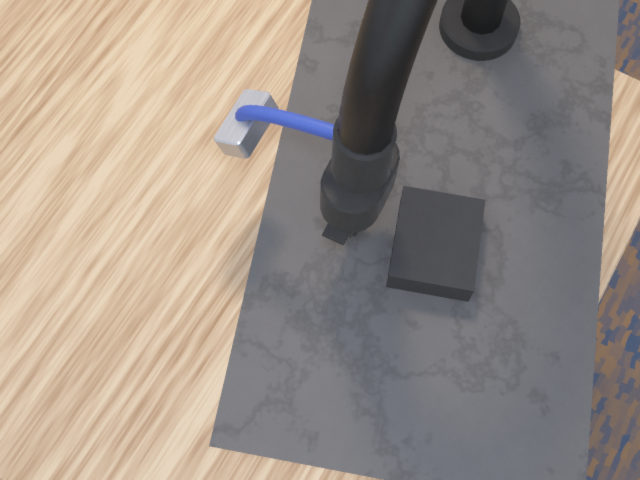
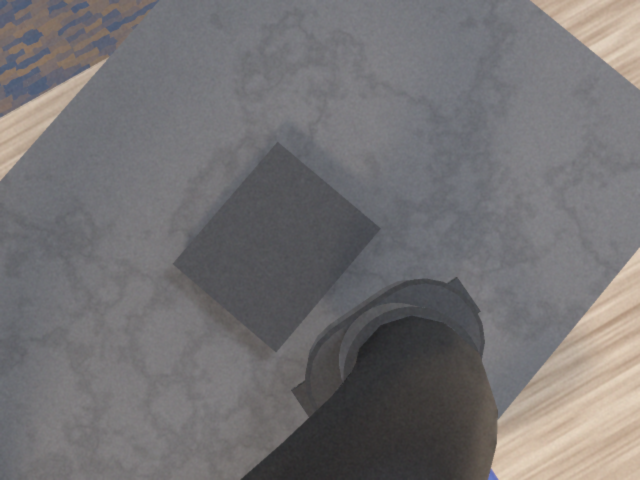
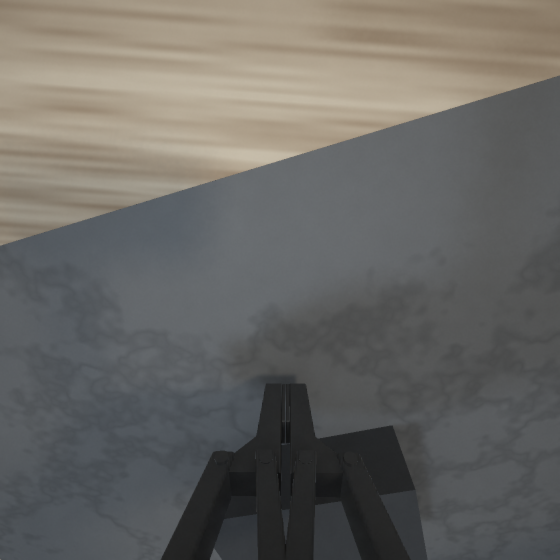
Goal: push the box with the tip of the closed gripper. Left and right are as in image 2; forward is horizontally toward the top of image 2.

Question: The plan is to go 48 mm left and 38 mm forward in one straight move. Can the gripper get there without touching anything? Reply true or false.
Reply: false
